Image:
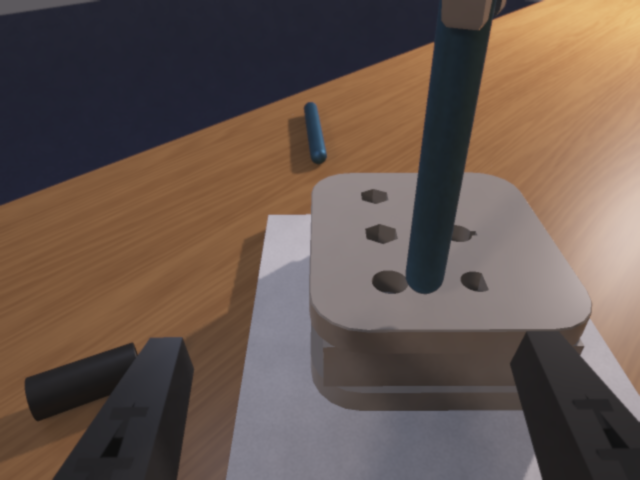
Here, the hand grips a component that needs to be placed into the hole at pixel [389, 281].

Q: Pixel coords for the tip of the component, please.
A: (422, 289)

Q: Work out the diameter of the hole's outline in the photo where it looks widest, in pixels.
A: 37 px

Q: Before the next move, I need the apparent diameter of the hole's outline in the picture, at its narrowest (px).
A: 23 px

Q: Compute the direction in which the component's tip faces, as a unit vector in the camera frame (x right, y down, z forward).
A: [0.01, 0.81, 0.58]

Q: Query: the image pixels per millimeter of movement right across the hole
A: 4.0

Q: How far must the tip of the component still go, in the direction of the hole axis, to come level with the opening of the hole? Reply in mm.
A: 5 mm

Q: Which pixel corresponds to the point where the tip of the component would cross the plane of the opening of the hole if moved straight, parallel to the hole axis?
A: (420, 304)

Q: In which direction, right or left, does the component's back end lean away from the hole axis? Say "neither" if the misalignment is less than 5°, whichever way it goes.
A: neither

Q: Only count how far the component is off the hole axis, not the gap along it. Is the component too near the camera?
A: Yes

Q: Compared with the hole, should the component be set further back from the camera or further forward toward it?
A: Further back
